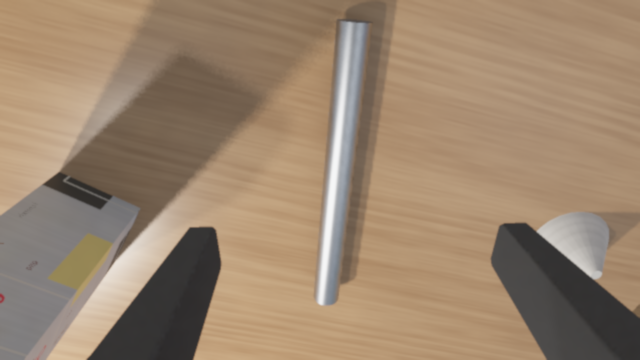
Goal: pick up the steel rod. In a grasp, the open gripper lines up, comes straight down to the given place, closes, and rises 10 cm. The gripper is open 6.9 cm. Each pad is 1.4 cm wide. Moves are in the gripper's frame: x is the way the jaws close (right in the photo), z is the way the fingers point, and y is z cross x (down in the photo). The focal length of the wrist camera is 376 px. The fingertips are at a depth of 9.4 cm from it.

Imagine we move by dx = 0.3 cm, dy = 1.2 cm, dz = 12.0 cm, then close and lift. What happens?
It's held firmly, and lifts cleanly.

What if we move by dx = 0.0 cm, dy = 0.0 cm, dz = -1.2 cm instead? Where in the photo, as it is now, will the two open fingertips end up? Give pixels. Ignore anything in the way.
(207, 278) and (516, 274)

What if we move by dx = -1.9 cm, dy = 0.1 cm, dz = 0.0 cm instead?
(145, 250) and (420, 246)

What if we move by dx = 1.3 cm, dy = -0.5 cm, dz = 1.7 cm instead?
(277, 195) and (520, 192)
